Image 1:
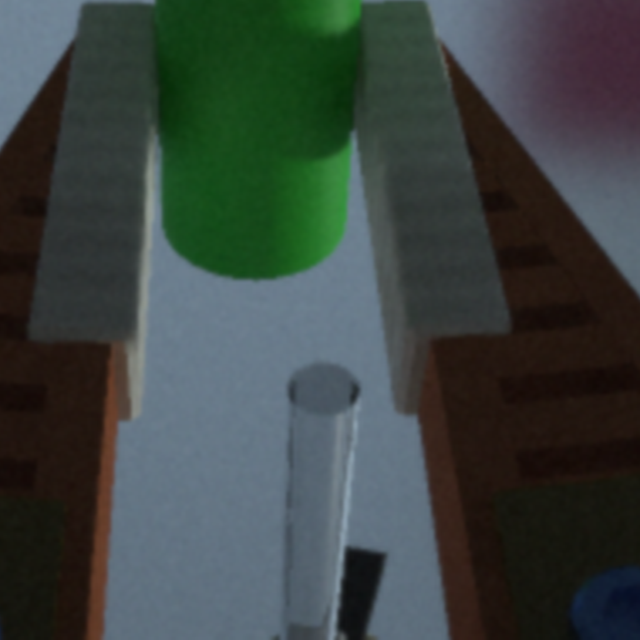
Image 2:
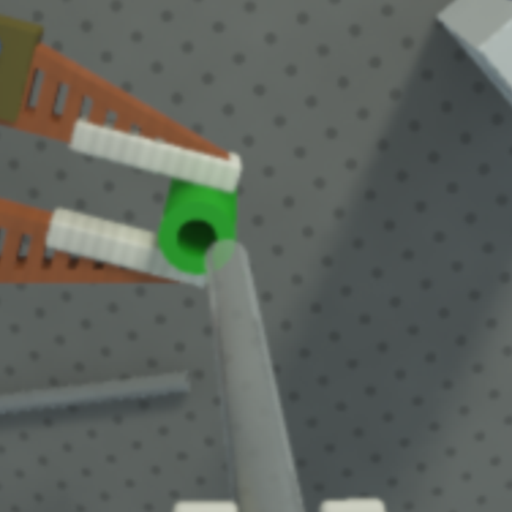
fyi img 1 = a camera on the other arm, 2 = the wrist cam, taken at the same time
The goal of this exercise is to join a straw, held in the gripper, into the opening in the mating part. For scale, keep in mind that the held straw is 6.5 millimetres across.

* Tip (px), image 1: [323, 389]
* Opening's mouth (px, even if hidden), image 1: [253, 218]
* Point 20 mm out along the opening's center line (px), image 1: [249, 386]
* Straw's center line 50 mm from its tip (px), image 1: [307, 623]
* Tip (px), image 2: [226, 259]
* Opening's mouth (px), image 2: [196, 238]
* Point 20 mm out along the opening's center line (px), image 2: [191, 280]
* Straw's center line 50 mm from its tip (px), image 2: [253, 421]
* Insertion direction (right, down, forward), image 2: [-0.03, -0.32, 0.95]
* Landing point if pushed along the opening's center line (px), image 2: [228, 209]
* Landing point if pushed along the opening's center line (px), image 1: [339, 184]
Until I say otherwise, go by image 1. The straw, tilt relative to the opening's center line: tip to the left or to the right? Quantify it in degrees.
Left, 1 degree
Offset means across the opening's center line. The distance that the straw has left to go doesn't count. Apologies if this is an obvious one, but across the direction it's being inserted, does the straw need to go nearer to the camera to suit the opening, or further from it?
nearer
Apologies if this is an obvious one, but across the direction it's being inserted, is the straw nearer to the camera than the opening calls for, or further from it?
further
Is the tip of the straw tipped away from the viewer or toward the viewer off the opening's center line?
Toward
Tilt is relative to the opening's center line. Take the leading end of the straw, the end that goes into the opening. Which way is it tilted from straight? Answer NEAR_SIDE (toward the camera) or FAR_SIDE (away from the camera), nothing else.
NEAR_SIDE
